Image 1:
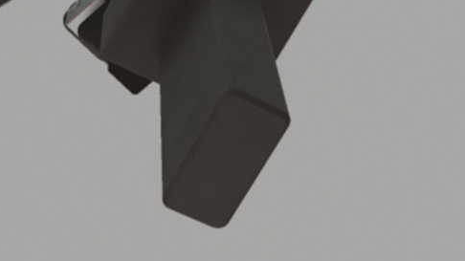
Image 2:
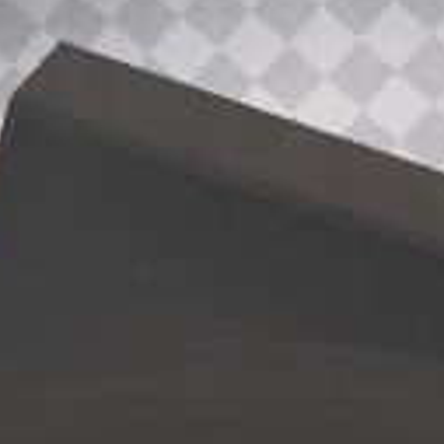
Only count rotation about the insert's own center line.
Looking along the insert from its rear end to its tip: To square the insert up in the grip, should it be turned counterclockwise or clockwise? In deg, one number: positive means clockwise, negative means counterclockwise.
-19
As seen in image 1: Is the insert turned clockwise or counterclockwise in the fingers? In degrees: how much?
Counterclockwise, 19°
